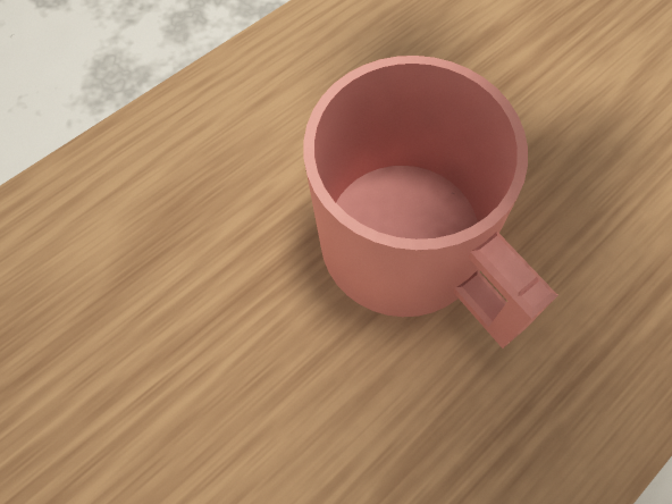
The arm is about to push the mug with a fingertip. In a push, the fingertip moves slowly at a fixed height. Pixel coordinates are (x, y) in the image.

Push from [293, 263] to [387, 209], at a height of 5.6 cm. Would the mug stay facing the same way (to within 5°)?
Yes
